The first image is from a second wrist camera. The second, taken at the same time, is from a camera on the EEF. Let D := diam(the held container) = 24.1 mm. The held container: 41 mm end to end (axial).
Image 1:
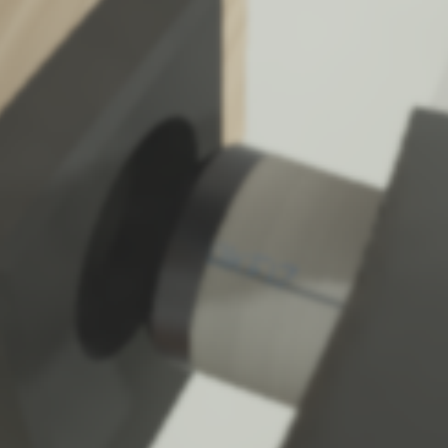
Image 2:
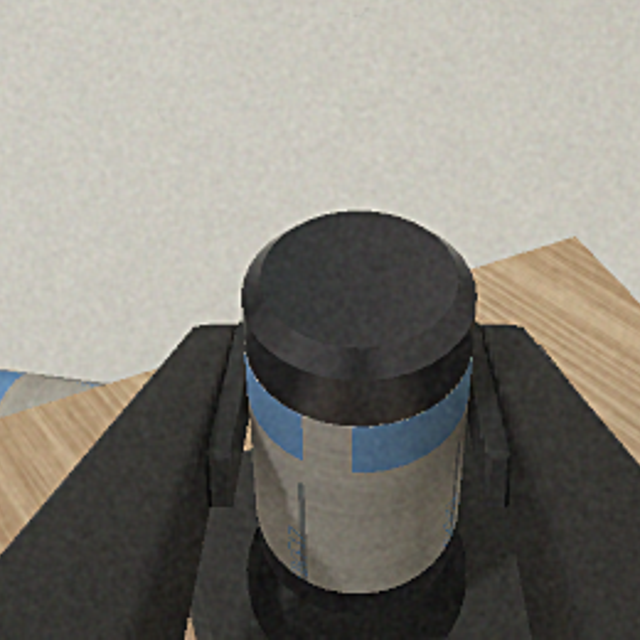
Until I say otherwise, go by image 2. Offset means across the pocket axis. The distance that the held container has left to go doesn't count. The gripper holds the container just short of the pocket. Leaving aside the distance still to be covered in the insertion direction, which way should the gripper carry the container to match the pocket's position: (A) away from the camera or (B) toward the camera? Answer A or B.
B
